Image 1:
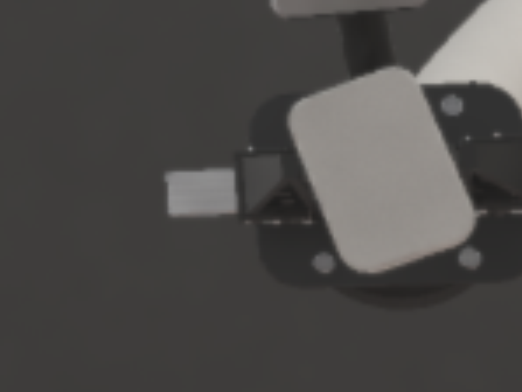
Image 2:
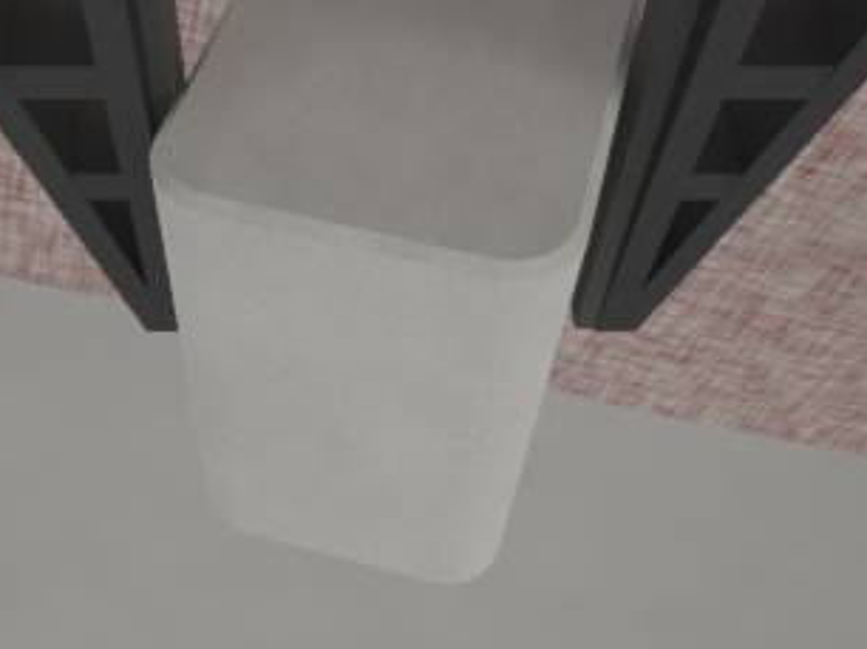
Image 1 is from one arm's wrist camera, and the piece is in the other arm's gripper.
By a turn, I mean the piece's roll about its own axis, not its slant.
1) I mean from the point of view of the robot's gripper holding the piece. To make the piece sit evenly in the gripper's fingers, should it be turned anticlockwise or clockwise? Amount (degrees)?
anticlockwise, 16.7°

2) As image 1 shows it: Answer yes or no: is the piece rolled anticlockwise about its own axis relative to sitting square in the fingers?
yes

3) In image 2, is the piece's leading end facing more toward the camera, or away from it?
away

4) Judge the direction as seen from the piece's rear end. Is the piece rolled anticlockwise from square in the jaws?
no
